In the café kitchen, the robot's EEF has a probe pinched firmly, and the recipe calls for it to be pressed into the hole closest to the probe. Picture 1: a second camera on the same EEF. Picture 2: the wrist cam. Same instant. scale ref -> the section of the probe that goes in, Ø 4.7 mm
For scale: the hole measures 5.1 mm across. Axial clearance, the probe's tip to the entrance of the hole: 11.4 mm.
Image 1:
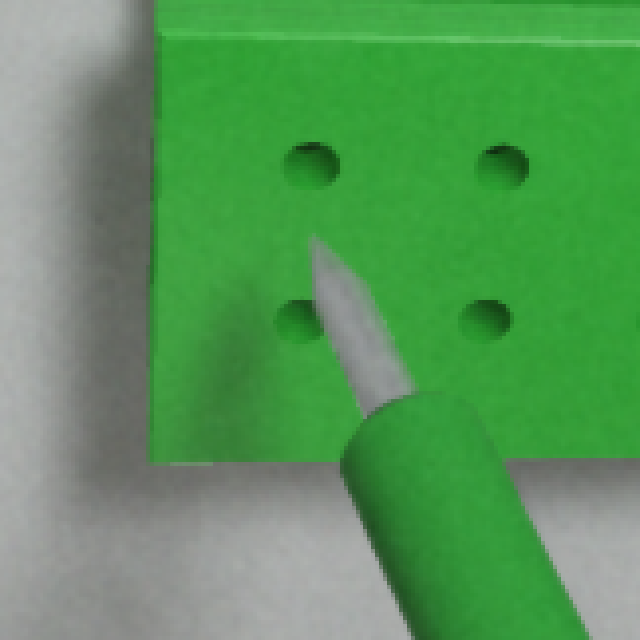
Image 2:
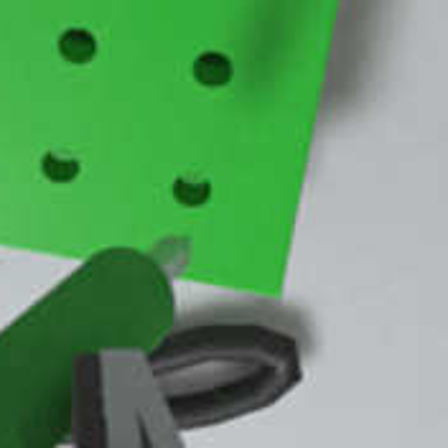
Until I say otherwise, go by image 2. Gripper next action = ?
Tilt the probe's rear end 15 deg right and 11 deg farther from the camera, pivoting on its tip. Then slide it straight in.
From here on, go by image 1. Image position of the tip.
(313, 238)
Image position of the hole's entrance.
(311, 166)
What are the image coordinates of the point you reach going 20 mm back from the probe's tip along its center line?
(395, 413)
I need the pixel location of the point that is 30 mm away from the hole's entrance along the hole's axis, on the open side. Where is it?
(333, 379)
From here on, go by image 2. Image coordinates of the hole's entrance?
(191, 190)
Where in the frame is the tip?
(190, 238)
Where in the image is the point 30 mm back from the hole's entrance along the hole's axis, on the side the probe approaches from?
(176, 319)
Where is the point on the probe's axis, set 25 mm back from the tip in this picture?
(120, 302)
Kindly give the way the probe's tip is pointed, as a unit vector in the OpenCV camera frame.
[0.40, -0.09, 0.91]
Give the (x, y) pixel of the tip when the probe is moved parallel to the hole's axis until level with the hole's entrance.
(195, 192)
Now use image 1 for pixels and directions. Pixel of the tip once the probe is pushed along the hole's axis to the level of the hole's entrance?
(305, 163)
